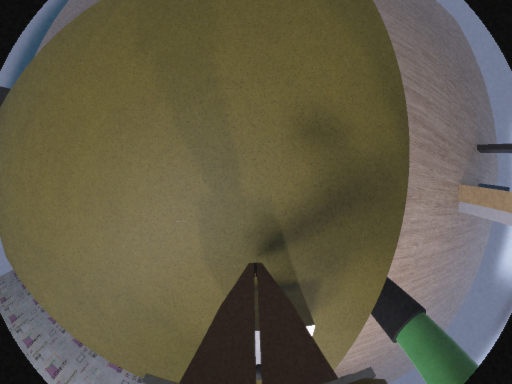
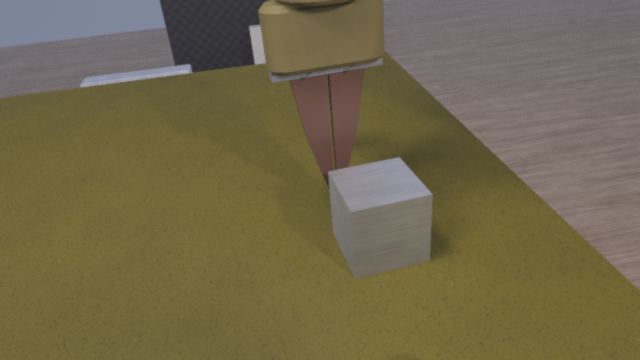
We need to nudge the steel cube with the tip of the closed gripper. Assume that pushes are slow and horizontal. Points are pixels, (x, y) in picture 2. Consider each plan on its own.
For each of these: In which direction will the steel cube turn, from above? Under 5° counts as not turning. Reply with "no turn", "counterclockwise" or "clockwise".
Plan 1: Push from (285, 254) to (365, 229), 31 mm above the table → counterclockwise
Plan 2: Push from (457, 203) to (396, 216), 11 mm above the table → counterclockwise
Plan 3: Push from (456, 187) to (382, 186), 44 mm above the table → counterclockwise
